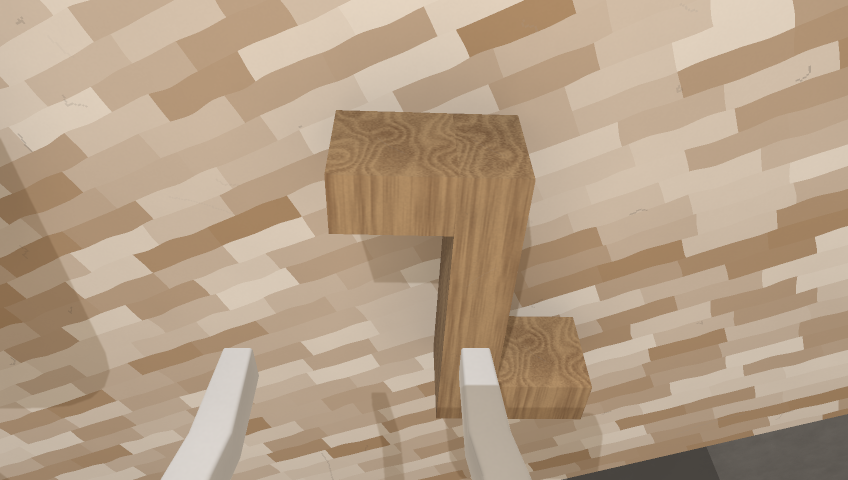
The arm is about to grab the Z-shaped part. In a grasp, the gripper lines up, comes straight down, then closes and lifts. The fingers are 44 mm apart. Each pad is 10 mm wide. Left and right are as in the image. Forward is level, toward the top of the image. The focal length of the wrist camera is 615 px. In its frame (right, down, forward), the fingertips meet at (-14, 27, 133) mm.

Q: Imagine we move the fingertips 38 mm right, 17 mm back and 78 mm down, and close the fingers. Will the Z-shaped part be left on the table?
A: No
